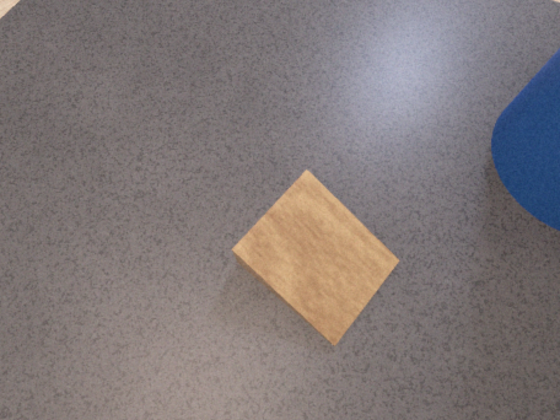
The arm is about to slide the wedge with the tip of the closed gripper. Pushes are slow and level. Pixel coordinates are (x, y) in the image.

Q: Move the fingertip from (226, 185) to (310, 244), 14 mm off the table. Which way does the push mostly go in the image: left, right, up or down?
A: right

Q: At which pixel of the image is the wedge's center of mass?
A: (306, 248)

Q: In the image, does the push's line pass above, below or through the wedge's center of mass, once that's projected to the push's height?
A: Through it

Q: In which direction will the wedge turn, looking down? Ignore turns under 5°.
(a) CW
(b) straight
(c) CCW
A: b
